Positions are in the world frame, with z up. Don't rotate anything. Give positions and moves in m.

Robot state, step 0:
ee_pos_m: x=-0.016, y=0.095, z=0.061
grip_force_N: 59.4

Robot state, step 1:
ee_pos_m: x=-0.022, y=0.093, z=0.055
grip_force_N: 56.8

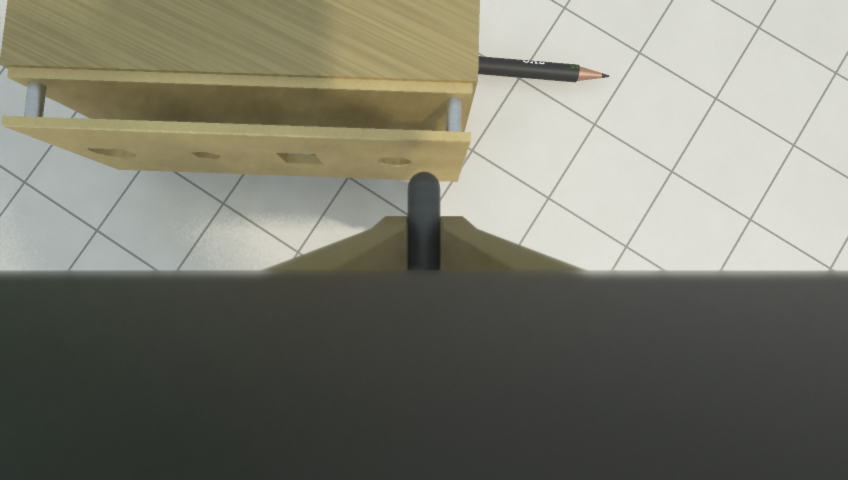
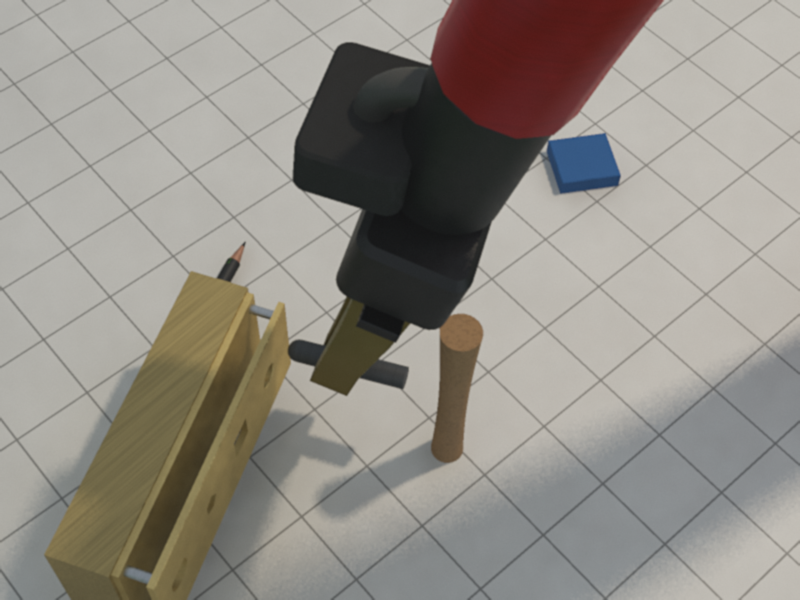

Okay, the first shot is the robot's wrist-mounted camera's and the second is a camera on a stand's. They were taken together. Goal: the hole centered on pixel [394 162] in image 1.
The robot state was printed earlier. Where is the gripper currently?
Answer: x=-0.022, y=0.093, z=0.055
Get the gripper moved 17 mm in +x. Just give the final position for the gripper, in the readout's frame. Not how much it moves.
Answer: x=-0.005, y=0.093, z=0.055
